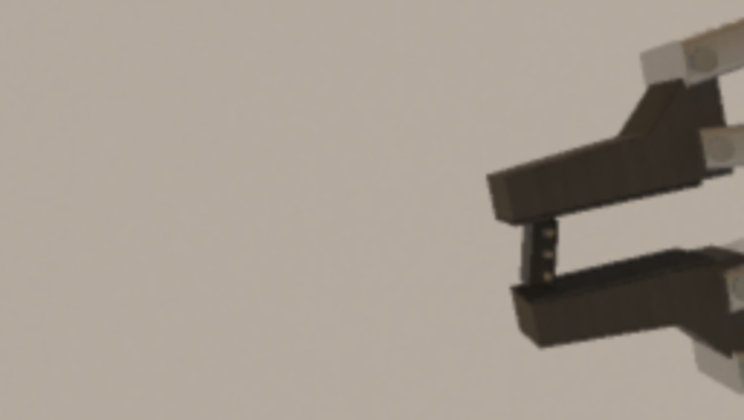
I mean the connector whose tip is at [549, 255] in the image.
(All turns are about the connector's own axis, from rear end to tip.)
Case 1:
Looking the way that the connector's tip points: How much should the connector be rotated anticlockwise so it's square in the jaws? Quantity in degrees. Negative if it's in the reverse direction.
-15.7
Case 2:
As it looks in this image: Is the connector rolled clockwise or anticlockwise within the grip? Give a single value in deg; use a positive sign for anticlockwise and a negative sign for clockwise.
-15.7
